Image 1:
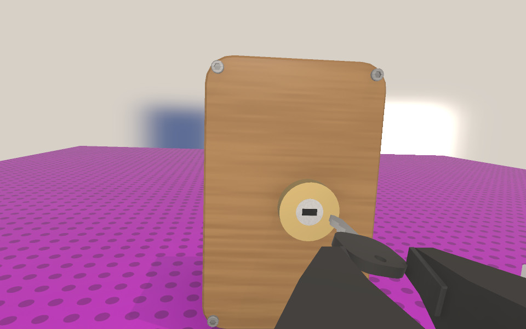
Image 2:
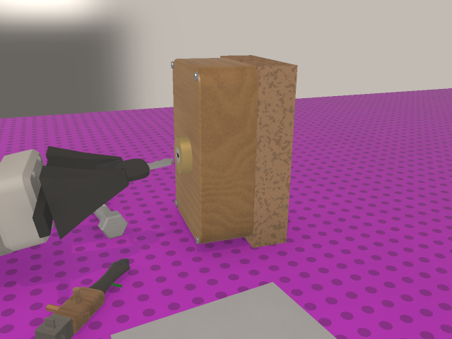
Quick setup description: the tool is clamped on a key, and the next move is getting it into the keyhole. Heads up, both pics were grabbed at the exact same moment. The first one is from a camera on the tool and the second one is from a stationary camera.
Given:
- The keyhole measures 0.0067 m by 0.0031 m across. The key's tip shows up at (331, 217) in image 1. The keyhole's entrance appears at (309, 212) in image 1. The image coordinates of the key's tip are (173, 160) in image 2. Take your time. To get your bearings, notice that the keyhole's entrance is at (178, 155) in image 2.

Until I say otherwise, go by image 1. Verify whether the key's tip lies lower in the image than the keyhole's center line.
yes

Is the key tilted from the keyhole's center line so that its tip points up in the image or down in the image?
up

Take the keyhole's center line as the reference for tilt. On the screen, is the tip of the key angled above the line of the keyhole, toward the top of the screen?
Yes

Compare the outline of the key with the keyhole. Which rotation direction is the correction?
Counterclockwise

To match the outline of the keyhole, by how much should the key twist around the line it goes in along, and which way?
Anticlockwise, 13°.

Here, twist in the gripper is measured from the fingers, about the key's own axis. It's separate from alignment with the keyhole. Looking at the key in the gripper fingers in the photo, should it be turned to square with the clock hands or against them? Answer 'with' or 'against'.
against

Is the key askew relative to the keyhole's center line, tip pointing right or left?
left

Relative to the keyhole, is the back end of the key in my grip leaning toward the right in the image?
Yes

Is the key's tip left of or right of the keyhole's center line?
right

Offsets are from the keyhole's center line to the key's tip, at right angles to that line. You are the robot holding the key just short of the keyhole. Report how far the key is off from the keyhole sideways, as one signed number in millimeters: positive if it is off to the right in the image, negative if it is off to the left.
+8 mm
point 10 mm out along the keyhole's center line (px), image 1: (314, 219)
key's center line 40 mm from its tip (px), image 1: (384, 269)
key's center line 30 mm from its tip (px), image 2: (132, 169)
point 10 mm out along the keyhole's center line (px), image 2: (164, 156)
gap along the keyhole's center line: 6 mm
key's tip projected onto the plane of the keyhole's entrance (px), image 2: (180, 159)
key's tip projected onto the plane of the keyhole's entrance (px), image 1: (328, 214)

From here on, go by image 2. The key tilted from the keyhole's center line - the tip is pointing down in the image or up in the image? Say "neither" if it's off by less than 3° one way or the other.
up

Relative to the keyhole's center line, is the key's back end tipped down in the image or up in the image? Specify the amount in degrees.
down, 7°
